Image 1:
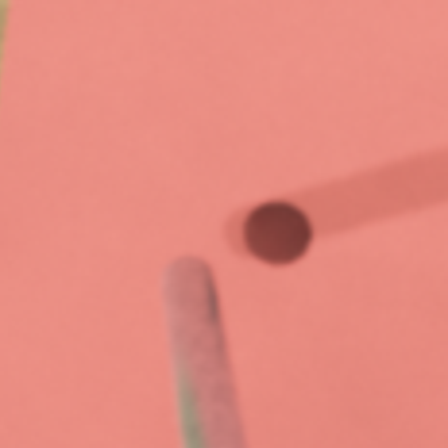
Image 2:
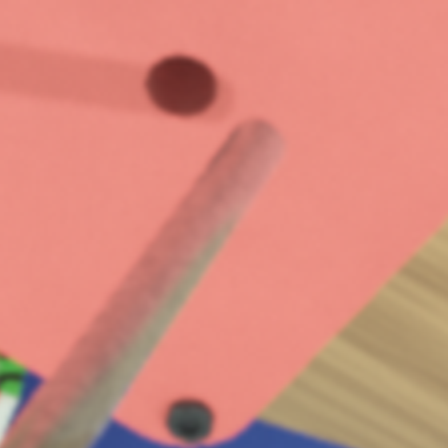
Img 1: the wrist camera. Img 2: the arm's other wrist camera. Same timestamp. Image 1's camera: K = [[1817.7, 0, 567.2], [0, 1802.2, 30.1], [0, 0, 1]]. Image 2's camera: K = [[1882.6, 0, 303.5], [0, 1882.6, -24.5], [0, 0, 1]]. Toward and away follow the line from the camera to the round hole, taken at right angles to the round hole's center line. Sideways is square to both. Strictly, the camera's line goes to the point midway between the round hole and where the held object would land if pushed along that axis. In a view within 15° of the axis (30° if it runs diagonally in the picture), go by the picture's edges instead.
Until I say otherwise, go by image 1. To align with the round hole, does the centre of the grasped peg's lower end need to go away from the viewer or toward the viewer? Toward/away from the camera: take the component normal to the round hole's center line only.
toward
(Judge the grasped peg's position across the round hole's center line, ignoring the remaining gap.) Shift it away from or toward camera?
Toward
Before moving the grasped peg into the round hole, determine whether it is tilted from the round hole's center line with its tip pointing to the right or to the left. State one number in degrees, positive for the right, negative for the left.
-14
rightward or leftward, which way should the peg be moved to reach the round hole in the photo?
rightward
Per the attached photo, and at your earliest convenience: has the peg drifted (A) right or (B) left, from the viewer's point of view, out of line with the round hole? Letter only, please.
B
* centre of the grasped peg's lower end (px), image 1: (187, 280)
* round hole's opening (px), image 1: (277, 233)
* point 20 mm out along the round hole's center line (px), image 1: (245, 308)
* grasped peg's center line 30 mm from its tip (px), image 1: (209, 416)
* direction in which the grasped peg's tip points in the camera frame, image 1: [-0.26, -0.26, 0.93]
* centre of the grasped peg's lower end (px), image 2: (258, 144)
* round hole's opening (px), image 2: (181, 86)
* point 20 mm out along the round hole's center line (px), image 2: (156, 204)
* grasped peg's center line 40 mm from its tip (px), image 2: (102, 365)
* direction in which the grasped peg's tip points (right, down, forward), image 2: [0.28, -0.34, 0.90]
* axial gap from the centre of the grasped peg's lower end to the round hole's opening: 7.7 mm
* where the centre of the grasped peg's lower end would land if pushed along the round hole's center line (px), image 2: (264, 100)
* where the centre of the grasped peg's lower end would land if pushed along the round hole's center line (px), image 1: (202, 253)
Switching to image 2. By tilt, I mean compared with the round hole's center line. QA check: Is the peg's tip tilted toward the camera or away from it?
The tip is tilted 5° away from the camera.
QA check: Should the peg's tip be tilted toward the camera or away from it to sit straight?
The tip should be tilted 5° toward the camera.
